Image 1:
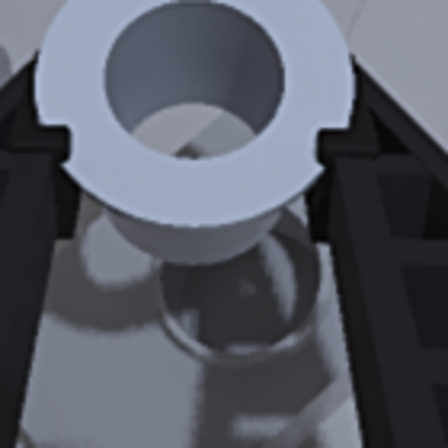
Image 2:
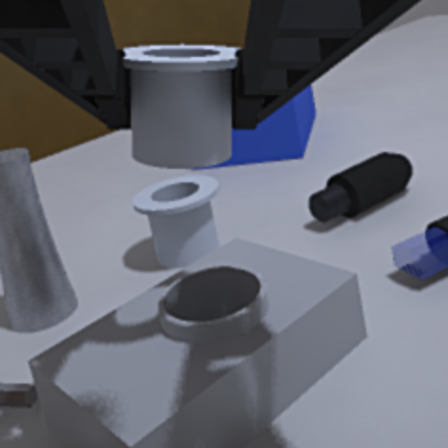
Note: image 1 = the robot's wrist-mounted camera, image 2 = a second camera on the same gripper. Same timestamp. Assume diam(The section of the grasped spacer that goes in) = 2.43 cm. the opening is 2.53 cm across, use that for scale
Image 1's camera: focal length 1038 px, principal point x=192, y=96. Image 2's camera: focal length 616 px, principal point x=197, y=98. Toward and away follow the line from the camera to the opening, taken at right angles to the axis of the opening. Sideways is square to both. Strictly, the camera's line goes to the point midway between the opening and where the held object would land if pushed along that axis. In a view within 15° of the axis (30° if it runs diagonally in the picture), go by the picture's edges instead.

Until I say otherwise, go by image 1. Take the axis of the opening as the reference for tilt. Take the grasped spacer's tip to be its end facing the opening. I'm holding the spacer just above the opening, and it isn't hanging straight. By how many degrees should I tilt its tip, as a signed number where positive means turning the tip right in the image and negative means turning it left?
11°

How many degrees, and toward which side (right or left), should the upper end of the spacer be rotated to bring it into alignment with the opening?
11° to the left

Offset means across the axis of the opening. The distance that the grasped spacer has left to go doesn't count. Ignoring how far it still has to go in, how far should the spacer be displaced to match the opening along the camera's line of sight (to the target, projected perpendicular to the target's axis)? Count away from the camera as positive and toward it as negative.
-1.6 mm

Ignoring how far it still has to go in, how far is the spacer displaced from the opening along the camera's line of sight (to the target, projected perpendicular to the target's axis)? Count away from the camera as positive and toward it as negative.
+1.6 mm
